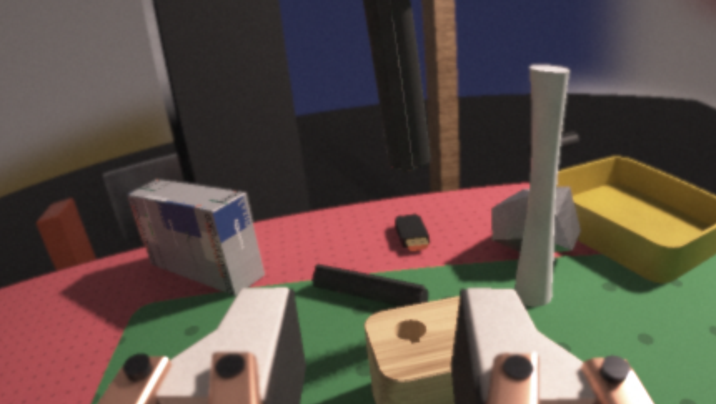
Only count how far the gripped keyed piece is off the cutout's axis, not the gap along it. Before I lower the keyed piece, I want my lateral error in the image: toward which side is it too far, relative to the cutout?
The right.
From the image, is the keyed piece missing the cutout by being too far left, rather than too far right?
No
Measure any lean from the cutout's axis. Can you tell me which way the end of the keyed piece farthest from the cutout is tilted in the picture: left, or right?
Left
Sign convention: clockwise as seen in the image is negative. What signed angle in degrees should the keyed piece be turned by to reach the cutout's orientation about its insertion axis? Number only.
20
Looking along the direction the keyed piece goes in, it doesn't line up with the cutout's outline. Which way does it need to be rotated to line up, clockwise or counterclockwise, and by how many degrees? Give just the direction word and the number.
counterclockwise 20
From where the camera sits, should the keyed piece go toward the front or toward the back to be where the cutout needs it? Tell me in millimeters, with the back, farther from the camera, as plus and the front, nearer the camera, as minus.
+12.1 mm
